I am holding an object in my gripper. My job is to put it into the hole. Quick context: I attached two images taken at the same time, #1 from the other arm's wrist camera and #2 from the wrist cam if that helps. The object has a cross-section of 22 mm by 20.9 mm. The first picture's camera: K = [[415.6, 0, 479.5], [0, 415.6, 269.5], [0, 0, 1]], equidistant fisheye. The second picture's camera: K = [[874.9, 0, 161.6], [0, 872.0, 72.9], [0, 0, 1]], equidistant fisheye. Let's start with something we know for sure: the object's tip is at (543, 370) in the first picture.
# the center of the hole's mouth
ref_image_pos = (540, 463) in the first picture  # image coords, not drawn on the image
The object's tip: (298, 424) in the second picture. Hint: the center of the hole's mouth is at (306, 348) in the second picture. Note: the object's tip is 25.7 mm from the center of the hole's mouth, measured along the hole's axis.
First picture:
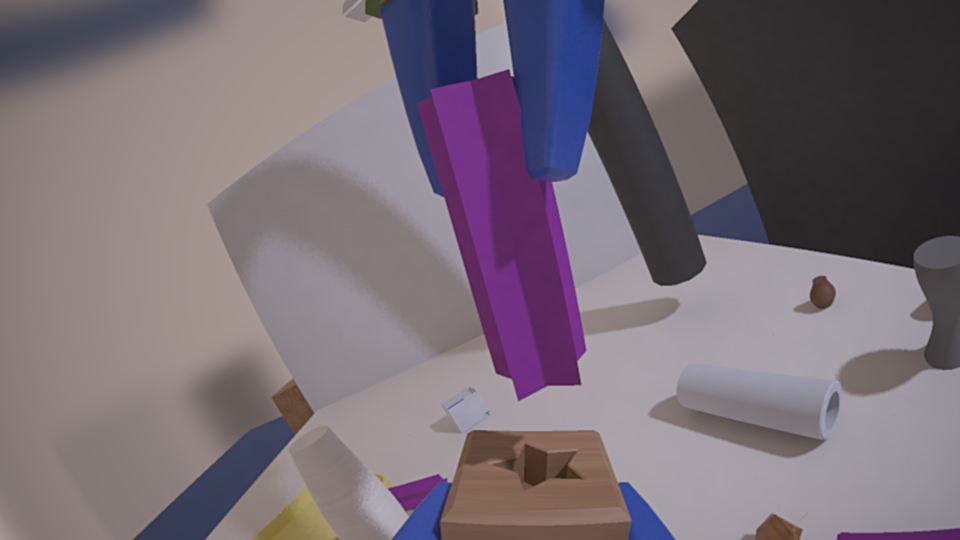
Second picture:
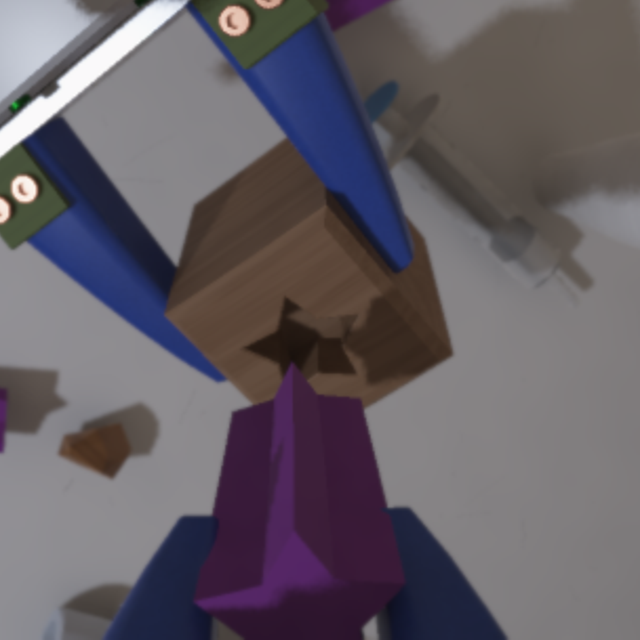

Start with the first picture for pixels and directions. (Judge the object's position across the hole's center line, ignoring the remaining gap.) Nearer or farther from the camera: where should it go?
farther

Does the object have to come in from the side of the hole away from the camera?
No

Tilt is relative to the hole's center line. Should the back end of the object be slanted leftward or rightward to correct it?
It should be slanted rightward.

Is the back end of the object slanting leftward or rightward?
It slants leftward.

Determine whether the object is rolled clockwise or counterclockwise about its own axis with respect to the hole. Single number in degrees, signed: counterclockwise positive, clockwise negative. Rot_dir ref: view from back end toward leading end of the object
-14

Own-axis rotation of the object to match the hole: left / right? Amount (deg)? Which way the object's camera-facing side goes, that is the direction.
14° right

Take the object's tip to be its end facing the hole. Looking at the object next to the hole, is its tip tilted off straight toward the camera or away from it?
Its tip is tilted off away from the camera.

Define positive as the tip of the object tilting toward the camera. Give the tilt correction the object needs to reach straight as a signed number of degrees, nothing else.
15

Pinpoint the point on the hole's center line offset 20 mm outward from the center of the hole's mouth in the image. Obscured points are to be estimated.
(542, 390)

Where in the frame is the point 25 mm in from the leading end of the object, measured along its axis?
(518, 268)

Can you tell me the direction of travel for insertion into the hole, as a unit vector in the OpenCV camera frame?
[0.01, 1.00, 0.07]

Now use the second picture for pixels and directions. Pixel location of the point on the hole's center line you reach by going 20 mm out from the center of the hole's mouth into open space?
(305, 411)

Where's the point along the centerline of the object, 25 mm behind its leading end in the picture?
(299, 483)

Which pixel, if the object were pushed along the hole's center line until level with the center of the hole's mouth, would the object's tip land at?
(300, 341)

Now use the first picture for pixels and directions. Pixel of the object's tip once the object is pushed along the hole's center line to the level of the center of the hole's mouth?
(540, 468)

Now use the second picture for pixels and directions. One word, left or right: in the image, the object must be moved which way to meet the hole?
right
